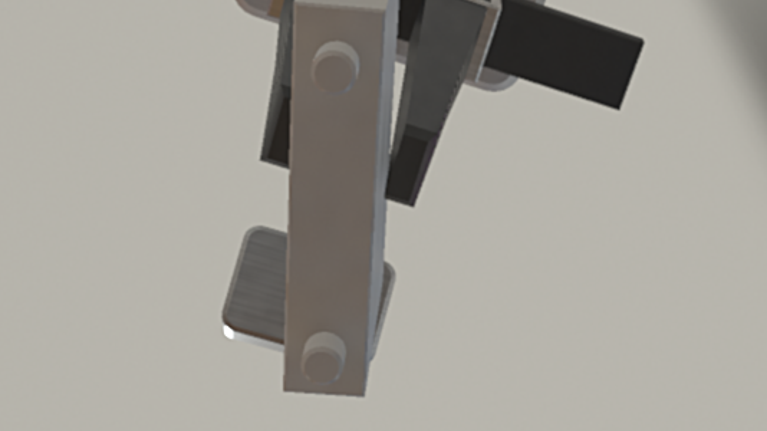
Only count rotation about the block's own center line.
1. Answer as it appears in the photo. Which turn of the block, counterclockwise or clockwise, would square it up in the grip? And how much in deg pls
13° clockwise
